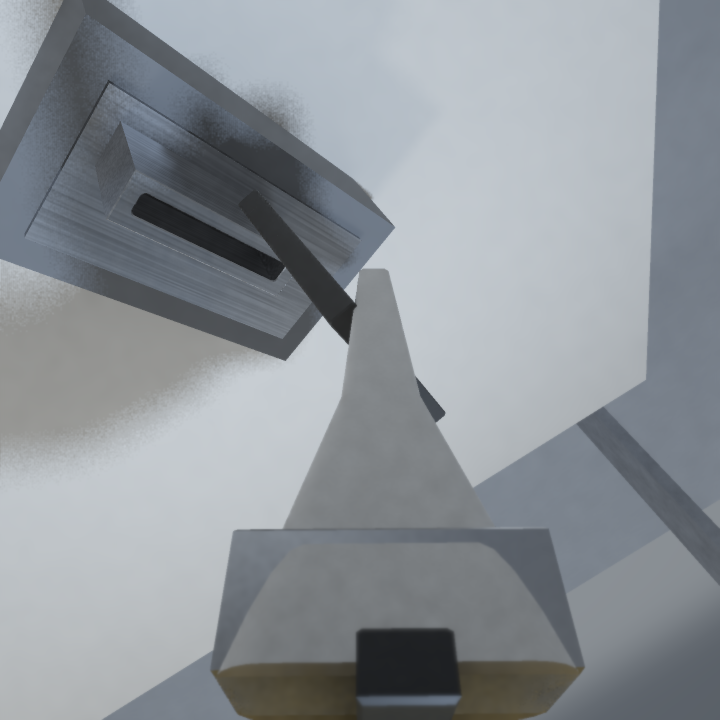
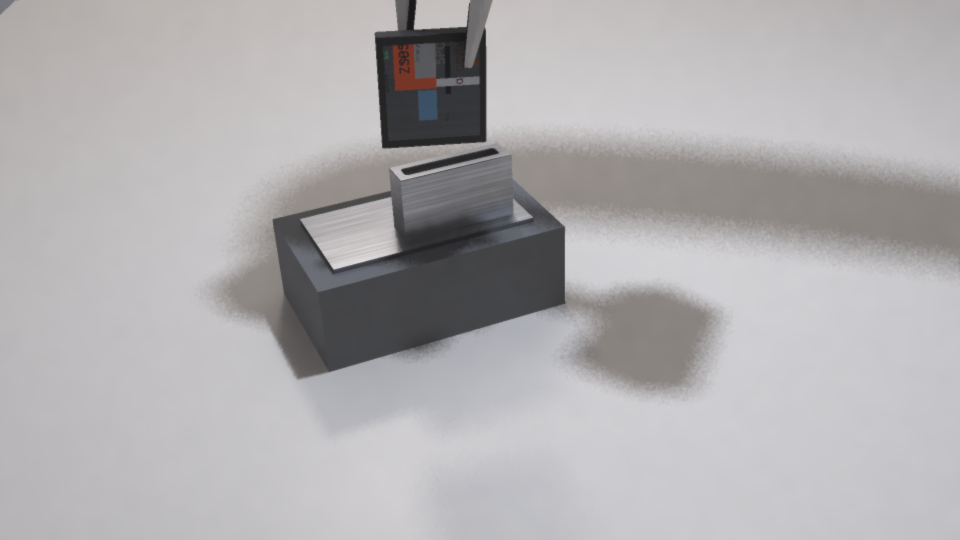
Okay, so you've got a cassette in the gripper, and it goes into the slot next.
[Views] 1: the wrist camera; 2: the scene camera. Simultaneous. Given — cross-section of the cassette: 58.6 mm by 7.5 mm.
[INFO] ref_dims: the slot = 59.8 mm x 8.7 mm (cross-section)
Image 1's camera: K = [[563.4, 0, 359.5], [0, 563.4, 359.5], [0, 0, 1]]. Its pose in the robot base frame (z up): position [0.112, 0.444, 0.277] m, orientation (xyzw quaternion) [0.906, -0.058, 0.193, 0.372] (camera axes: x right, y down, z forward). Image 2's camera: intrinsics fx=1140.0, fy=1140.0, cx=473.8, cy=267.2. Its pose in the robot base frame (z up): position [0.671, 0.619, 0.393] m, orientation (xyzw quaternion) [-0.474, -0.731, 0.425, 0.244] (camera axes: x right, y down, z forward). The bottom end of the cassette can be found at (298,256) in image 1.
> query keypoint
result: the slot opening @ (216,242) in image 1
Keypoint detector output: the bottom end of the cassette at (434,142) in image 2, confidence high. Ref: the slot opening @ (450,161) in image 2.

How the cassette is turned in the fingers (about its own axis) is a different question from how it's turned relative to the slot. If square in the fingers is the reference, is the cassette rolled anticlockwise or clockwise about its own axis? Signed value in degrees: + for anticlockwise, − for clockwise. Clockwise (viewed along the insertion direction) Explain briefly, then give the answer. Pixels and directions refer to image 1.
Across its leading end, its midline runs from (290,264) to (307,249)
Square in the fingers, that would run from (288,259) to (309,254)
So it's rolled about 29° anticlockwise
=> +29
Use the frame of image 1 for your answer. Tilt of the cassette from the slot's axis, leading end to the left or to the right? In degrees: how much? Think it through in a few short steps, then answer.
Leading end at (298,256)
30 mm back along its center line: (336,302)
If it were straight, that would be at (330,309)
The difference has a component of 8.0 px to the right
At about 3.28 px/mm, that's 8.0 / 3.28 = 2.4 mm
Its rear end leans asin(2.4 / 30) = 5° that way, so its leading end points to the left
=> 5° left
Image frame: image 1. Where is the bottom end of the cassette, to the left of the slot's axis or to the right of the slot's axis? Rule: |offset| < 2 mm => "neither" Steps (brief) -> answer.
Leading end at (298,256), slot at (216,242)
Gap along the axis ≈ 23.0 mm
Pushed straight in, it lands at (278,223)
Its miss has a component of 64.2 px to the right
Scale that way ≈ 2.77 px/mm
Offset = 64.2 / 2.77 = 23.2 mm
=> Right
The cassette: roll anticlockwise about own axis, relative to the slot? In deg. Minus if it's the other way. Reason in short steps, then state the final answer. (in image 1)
Across its leading end, its midline runs from (290,264) to (307,249)
Matched to the slot, that would run from (292,265) to (305,247)
So it's rolled about 18° clockwise
=> -18
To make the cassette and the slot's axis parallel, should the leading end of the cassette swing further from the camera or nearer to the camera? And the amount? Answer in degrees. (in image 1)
3° nearer
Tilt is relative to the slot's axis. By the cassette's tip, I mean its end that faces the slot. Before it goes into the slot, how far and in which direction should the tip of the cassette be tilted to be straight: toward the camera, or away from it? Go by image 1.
3° toward the camera
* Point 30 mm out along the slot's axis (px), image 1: (237,290)
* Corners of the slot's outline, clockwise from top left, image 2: (400,169), (493,147), (499,153), (405,175)
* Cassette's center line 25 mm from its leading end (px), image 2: (432,102)
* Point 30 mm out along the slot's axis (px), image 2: (447,114)
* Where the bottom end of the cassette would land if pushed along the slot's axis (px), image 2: (436,179)
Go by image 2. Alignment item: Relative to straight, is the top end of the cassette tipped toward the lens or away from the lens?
The top end is tipped 5° toward the lens.
